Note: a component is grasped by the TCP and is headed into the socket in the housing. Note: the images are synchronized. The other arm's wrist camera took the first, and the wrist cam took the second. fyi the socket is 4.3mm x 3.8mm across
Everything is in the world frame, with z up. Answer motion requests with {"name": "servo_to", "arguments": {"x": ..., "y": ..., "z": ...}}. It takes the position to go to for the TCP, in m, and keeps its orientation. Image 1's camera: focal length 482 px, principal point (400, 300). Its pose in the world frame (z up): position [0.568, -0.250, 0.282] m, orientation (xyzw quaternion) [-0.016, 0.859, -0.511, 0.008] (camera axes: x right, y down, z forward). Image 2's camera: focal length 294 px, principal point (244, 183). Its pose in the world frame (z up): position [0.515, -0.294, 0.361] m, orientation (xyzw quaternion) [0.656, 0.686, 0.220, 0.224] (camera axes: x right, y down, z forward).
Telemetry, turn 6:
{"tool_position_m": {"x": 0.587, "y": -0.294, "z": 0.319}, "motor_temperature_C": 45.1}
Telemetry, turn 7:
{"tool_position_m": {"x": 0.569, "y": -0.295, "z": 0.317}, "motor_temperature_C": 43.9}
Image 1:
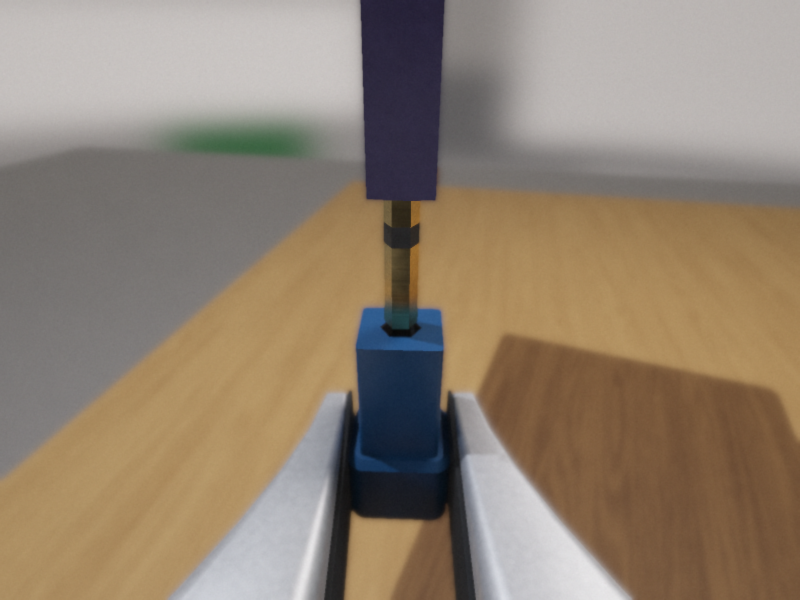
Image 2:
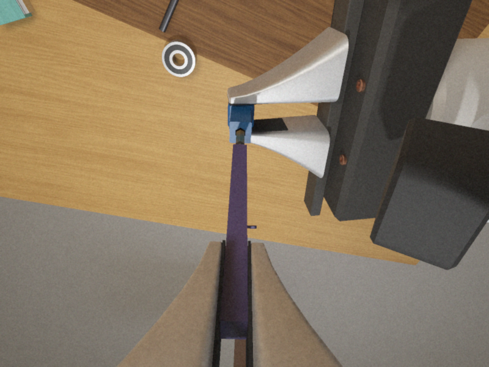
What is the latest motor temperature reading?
43.9 C

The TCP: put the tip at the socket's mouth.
{"name": "servo_to", "arguments": {"x": 0.569, "y": -0.295, "z": 0.316}}
